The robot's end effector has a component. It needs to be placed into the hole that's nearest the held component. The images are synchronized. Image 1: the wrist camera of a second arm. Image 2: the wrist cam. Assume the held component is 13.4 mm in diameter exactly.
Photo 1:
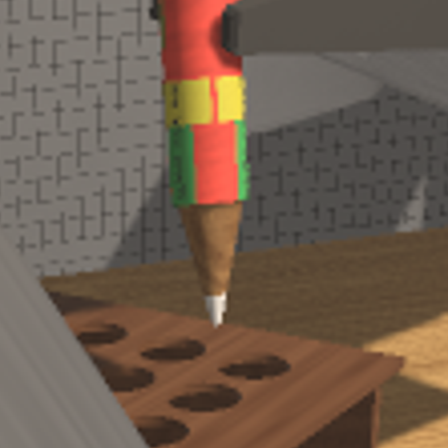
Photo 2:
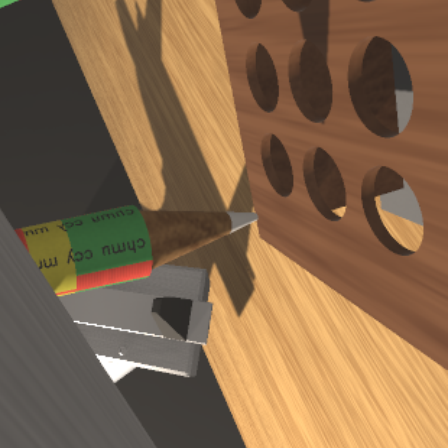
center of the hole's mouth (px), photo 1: (203, 397)
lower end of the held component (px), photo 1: (216, 324)
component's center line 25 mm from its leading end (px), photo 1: (208, 180)
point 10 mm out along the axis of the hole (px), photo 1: (204, 344)
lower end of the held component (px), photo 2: (255, 216)
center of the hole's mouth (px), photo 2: (323, 184)
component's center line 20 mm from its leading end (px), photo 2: (146, 239)
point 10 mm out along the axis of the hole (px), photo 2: (265, 202)
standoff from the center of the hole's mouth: 13 mm
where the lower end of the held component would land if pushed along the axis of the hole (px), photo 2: (332, 192)
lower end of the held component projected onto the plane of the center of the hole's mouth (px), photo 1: (215, 392)
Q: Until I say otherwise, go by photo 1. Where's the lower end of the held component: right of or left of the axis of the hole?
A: right
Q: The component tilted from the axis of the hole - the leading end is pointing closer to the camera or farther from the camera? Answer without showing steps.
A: closer
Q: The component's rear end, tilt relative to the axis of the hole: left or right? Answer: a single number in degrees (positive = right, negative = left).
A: -4
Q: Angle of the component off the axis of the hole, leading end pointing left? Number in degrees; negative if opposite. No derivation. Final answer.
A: -4
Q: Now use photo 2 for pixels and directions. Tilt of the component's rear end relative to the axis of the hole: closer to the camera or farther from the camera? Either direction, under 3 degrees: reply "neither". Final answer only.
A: closer
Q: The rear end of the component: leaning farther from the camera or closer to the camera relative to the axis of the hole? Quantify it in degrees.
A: 10 degrees closer
